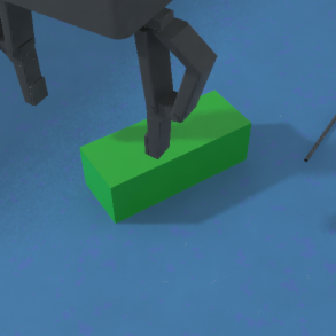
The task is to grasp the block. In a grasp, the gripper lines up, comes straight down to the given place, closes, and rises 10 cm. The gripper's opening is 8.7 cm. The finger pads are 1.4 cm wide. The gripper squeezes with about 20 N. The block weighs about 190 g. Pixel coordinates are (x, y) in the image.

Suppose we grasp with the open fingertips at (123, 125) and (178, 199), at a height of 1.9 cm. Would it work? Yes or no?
Yes
